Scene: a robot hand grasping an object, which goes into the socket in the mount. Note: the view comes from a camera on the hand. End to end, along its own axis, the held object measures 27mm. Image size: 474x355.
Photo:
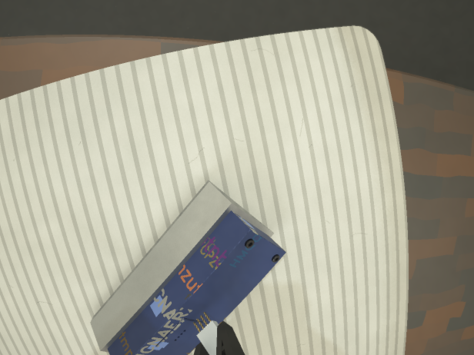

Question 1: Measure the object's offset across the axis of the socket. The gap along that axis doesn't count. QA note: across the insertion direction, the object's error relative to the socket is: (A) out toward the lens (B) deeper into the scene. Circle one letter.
A

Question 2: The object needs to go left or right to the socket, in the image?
Left
